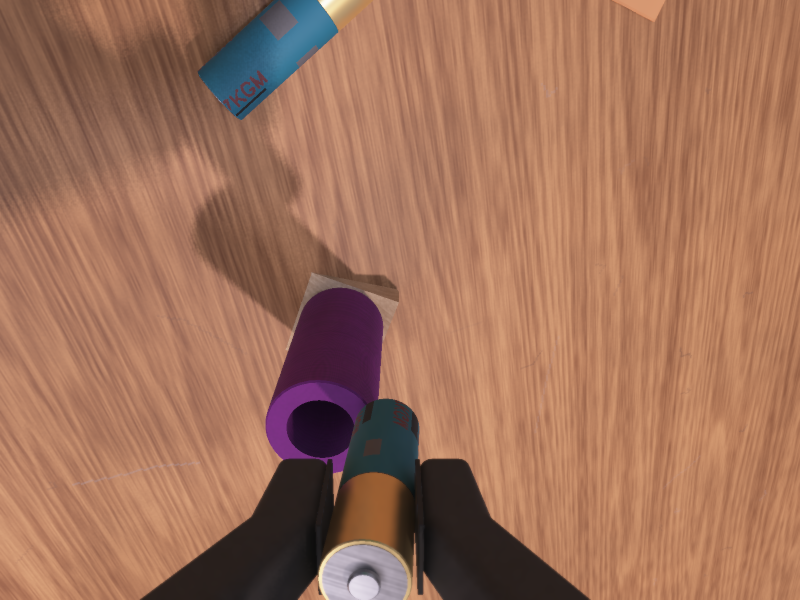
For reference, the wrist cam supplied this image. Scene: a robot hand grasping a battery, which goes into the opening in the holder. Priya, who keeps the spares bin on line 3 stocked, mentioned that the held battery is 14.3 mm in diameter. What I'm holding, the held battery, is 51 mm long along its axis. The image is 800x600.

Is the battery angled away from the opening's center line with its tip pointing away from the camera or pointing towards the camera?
Away
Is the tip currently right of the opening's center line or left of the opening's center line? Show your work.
Tip at (387, 427), opening at (320, 429)
Gap along the axis ≈ 3.3 mm
Pushed straight in, it lands at (387, 419)
Its miss has a component of 65.0 px right
Scale that way ≈ 4.44 px/mm
Offset = 65.0 / 4.44 = 14.6 mm
Answer: Right
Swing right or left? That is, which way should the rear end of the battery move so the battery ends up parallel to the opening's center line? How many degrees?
Right, 3 degrees
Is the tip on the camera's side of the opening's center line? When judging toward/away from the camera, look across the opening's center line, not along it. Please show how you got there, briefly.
Tip at (387, 427), opening at (320, 429)
Gap along the axis ≈ 3.3 mm
Pushed straight in, it lands at (387, 419)
Its miss has a component of 18.0 px towards the camera
Scale that way ≈ 3.74 px/mm
Offset = 18.0 / 3.74 = 4.8 mm
Answer: Yes
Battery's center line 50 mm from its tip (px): (364, 581)
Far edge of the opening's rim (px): (317, 457)
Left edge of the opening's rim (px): (286, 425)
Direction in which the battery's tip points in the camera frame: [0.05, -0.29, 0.96]
